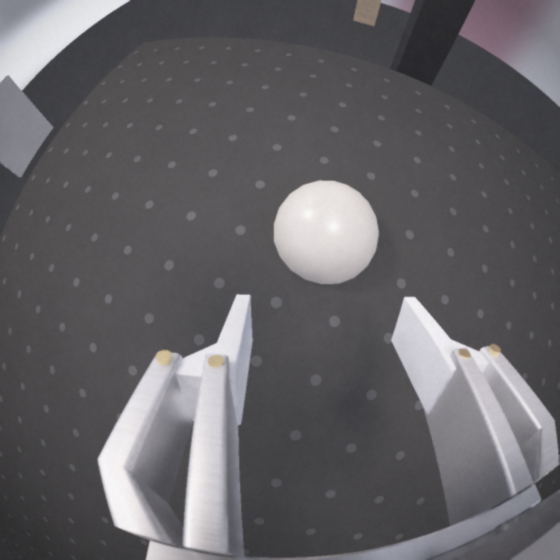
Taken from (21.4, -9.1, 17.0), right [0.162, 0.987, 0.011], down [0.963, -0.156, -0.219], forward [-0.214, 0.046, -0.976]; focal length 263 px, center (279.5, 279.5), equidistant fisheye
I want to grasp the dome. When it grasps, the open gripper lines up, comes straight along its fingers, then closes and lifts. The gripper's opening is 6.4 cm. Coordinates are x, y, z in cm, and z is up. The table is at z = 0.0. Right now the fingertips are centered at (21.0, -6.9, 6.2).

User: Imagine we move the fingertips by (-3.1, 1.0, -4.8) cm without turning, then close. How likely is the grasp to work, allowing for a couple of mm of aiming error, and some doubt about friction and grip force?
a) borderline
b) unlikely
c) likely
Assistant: b
